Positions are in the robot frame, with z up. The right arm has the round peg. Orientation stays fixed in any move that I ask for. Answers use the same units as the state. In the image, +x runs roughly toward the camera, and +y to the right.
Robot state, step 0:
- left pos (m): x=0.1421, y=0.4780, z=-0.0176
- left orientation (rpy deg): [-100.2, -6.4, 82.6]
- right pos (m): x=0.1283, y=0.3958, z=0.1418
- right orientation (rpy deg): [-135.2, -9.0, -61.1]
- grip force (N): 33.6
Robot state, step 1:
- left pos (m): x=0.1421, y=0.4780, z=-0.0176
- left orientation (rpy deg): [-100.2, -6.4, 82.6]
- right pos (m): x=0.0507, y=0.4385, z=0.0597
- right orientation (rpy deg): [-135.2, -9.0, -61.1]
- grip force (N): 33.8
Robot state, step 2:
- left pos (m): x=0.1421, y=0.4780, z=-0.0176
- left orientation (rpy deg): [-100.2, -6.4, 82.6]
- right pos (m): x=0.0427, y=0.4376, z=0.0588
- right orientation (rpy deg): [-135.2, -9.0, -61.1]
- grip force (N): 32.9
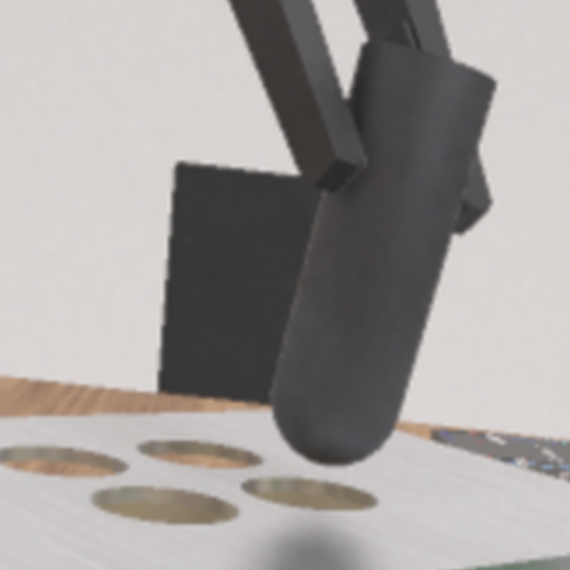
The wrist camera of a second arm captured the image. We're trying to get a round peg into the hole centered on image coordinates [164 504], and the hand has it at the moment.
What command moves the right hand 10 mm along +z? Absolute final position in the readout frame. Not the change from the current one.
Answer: x=0.0427, y=0.4376, z=0.0688
